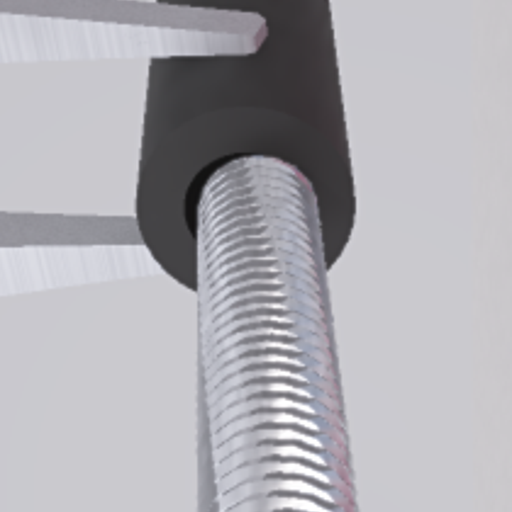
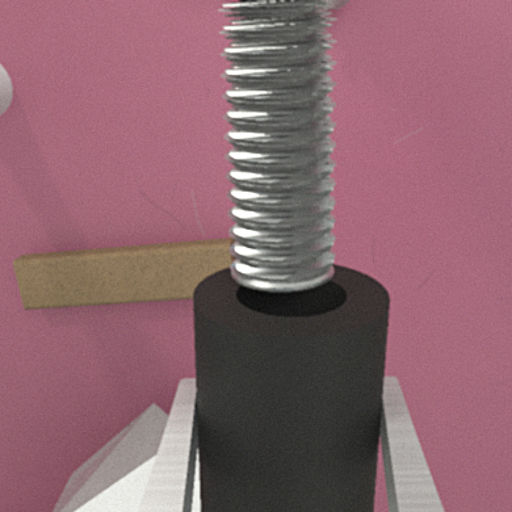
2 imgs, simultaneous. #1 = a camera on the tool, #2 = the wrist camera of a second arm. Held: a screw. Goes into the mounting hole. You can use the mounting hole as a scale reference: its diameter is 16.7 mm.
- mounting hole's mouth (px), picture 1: (246, 209)
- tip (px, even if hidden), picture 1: (257, 207)
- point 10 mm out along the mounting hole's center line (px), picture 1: (246, 246)
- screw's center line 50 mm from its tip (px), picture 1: (271, 418)
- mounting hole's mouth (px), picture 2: (291, 294)
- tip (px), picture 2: (282, 275)
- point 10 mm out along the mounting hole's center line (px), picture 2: (292, 230)
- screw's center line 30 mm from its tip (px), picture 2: (278, 67)
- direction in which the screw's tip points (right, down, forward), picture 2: [0.02, 0.91, 0.41]
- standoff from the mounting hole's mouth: 2.4 mm
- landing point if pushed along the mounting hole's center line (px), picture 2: (282, 289)
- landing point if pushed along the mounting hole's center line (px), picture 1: (257, 199)
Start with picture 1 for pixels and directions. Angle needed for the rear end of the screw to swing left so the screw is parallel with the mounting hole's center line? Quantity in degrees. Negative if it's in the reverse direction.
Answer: +1
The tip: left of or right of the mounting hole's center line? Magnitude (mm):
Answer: right, 1.5 mm
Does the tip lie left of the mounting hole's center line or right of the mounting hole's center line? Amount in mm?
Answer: right, 1.5 mm
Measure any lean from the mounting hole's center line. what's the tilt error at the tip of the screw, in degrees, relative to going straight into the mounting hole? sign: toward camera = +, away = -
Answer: -2°
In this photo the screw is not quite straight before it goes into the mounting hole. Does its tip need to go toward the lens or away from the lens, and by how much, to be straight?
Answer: Toward the lens, 2°
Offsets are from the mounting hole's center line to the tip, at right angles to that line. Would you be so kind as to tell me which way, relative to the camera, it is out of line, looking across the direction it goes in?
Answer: Toward the camera
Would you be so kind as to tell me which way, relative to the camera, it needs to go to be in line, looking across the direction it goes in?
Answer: Away from the camera
